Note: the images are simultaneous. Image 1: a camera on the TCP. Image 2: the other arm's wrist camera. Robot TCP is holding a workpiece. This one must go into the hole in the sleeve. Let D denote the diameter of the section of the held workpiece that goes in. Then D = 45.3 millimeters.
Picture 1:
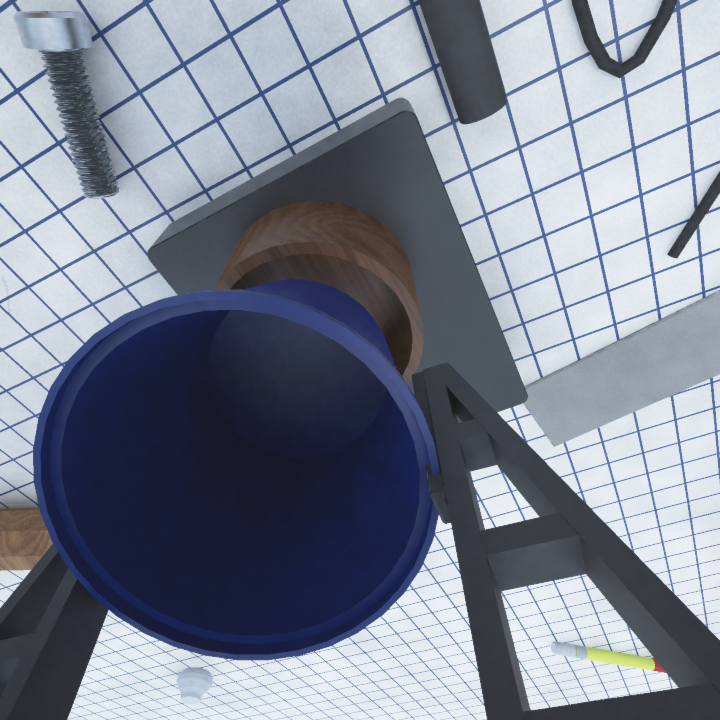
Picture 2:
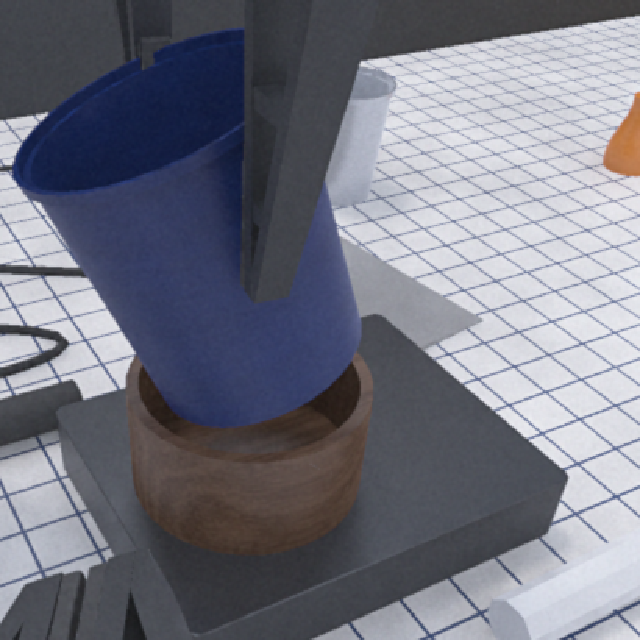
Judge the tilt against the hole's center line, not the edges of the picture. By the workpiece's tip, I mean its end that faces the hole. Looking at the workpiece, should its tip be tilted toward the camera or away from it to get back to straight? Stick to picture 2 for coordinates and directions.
toward

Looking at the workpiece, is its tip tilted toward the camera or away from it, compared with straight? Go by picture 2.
away

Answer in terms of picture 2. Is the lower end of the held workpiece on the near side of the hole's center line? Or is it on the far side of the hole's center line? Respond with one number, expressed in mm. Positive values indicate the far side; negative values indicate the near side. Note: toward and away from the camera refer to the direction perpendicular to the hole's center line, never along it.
-3
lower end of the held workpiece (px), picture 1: (298, 373)
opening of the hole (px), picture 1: (314, 345)
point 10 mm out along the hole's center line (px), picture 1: (311, 368)
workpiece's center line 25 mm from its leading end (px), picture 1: (279, 410)
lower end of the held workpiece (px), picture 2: (258, 351)
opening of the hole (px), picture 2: (249, 379)
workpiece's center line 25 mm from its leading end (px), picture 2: (217, 255)
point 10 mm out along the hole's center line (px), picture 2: (251, 342)
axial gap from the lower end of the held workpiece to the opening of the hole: 10 mm
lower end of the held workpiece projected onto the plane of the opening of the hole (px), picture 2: (257, 388)
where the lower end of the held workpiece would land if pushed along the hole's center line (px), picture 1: (302, 349)

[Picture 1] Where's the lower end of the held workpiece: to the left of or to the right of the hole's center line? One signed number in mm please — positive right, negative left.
-3

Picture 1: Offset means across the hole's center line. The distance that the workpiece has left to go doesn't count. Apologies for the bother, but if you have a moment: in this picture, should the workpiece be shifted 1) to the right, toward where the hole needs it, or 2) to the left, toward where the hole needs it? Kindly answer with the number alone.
1
